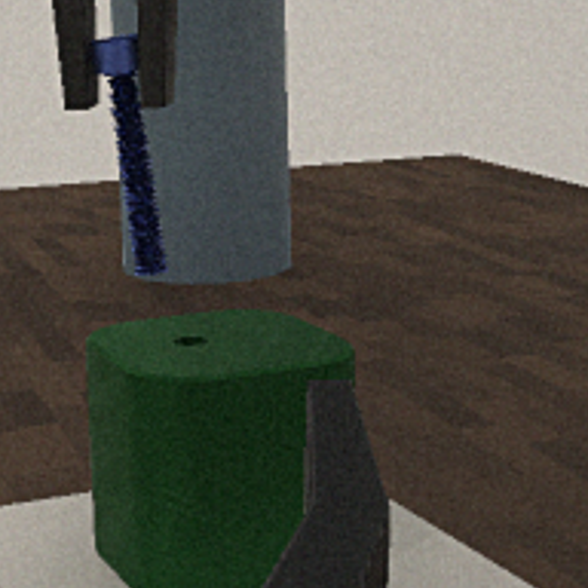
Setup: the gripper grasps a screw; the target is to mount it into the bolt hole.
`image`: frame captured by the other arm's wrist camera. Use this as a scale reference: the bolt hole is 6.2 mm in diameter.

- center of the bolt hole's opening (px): [190, 341]
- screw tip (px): [152, 272]
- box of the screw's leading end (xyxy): [135, 268, 168, 276]
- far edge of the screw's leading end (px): [152, 269]
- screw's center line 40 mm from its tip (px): [116, 43]
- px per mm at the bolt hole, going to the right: 5.7
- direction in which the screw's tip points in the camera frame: [0.16, 0.98, 0.10]
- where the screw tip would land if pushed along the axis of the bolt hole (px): [155, 347]
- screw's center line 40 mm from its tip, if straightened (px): [142, 41]
